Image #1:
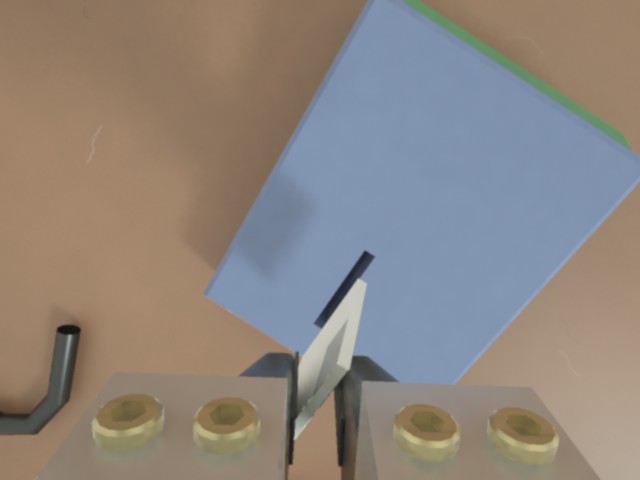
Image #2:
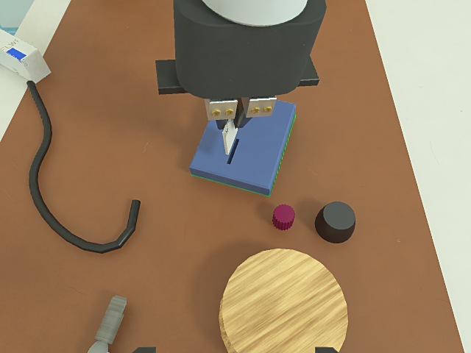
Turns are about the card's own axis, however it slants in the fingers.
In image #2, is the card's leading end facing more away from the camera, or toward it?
away
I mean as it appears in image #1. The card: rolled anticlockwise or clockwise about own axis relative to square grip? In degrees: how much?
clockwise, 28°
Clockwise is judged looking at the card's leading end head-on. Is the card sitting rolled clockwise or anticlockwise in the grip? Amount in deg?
anticlockwise, 28°
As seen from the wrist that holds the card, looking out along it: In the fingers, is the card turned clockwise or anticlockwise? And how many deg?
clockwise, 28°
